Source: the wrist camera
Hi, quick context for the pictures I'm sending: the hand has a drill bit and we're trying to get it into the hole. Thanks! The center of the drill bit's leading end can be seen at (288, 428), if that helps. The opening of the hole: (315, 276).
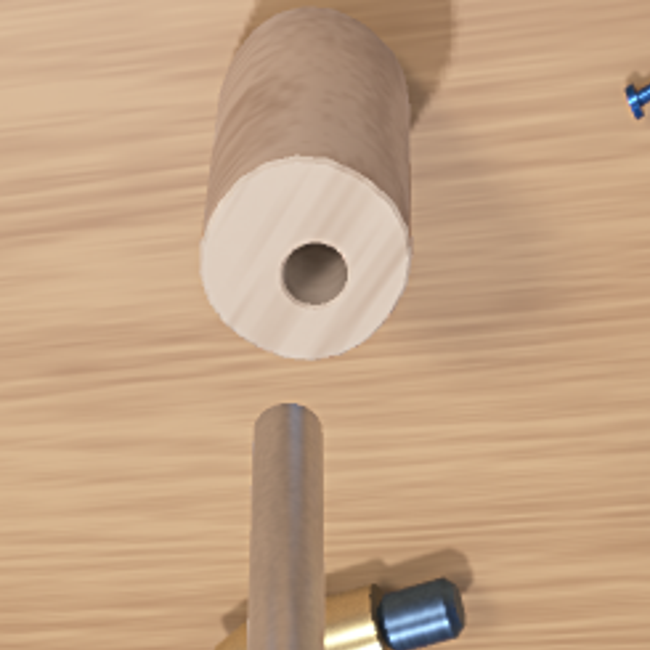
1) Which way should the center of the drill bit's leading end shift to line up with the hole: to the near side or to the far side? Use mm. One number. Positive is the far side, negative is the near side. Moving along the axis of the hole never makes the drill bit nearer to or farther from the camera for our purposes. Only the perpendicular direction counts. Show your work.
Leading end at (288, 428), hole at (315, 276)
Gap along the axis ≈ 42.2 mm
Pushed straight in, it lands at (302, 183)
Its miss has a component of 91.9 px to the near side
Scale that way ≈ 8.52 px/mm
Offset = 91.9 / 8.52 = 10.8 mm
Answer: 10.8
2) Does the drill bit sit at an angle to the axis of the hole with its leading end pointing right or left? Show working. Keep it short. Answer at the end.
Leading end at (288, 428)
20 mm back along its center line: (286, 579)
If it were straight, that would be at (279, 576)
The difference has a component of 7.2 px right
At about 11.41 px/mm, that's 7.2 / 11.41 = 0.6 mm
Its rear end leans asin(0.6 / 20) = 2° that way, so its leading end points left
Answer: left
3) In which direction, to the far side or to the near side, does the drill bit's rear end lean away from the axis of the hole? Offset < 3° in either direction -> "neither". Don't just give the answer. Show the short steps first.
If it were straight, the drill bit would be seen about 37° from end-on
It's seen about 38° from end-on
Its rear end leans 38 - 37 = 1° to the far side, so its leading end points to the near side
Answer: neither
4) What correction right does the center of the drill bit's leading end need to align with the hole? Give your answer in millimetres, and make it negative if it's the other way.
2.0
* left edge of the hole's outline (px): (282, 274)
